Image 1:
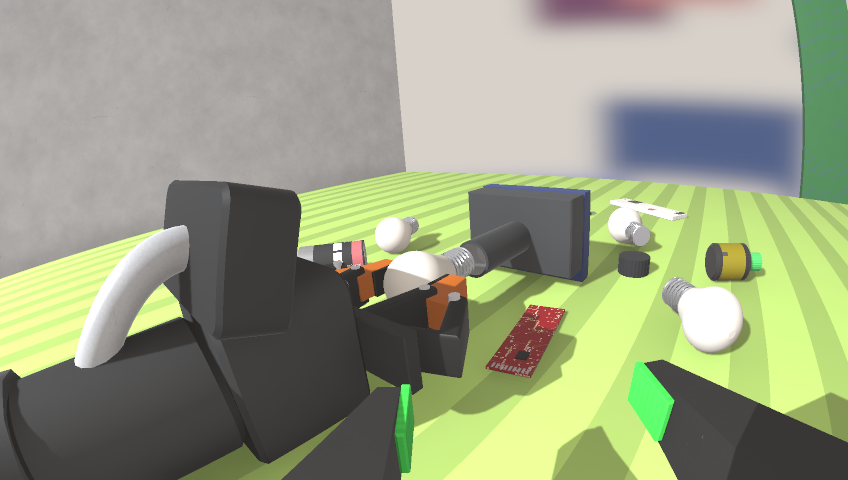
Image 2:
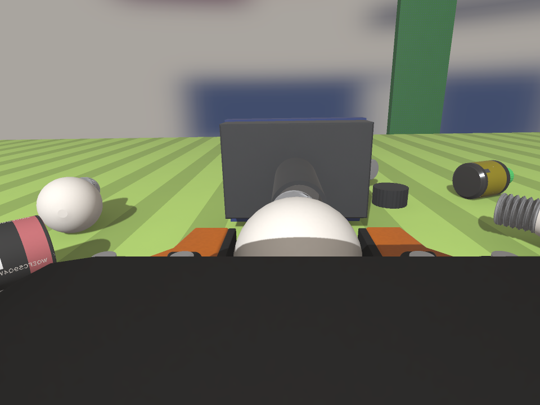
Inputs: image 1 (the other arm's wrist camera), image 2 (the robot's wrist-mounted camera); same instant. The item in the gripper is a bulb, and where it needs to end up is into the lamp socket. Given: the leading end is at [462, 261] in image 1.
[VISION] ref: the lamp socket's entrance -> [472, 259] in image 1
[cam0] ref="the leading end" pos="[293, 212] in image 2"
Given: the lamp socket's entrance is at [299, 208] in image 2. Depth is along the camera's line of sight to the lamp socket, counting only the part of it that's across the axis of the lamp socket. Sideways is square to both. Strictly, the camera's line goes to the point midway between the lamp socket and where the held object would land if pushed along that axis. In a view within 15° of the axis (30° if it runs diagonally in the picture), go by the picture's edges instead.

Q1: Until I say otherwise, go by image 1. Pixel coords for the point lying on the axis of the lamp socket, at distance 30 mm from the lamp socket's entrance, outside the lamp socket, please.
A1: [436, 277]
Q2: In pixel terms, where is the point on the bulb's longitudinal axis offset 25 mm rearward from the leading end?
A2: [432, 276]
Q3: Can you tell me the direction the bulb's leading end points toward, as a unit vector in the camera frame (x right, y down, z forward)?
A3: [0.67, -0.25, 0.70]
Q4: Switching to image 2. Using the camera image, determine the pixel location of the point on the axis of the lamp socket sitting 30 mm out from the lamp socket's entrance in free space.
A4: [303, 241]
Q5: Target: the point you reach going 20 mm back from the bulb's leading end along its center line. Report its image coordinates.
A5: [295, 234]
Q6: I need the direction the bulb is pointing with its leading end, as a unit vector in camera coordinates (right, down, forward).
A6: [0.03, -0.30, 0.95]
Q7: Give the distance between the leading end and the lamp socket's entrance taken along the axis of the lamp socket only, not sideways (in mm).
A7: 6
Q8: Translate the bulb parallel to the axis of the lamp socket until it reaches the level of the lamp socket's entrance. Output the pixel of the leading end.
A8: [293, 206]
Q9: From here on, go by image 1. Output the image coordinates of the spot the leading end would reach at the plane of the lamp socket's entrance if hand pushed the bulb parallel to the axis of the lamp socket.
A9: [469, 258]
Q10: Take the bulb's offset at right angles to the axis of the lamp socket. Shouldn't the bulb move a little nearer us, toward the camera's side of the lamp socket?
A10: Yes
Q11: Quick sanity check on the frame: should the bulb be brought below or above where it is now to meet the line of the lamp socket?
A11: Below
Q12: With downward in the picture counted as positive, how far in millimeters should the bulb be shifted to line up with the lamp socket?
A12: +2 mm
